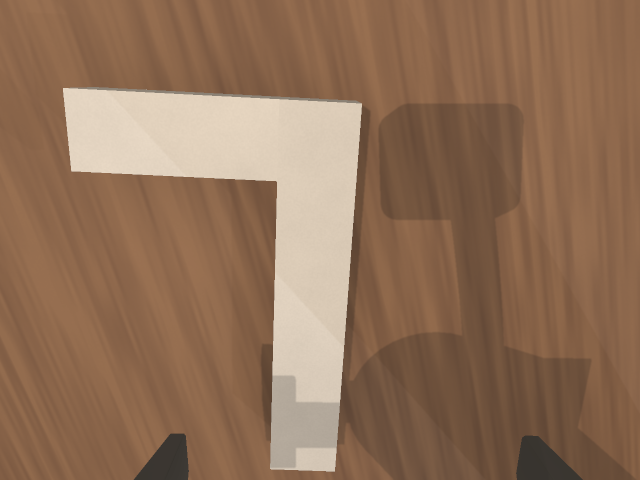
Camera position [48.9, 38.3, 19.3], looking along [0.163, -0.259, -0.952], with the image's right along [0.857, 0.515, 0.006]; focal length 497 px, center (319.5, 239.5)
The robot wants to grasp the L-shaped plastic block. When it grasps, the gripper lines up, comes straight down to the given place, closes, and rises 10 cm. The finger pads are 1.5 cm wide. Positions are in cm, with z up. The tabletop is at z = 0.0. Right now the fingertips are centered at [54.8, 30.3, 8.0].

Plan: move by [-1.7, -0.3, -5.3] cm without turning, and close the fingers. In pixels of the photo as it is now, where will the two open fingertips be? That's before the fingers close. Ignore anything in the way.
[177, 338] and [423, 340]

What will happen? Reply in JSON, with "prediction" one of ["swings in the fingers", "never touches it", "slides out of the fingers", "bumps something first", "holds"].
{"prediction": "never touches it"}

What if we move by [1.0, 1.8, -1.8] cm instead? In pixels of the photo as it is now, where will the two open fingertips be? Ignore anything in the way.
[257, 382] and [557, 385]

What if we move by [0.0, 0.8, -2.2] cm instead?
[216, 384] and [508, 386]

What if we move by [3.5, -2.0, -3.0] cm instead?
[272, 473] and [529, 474]
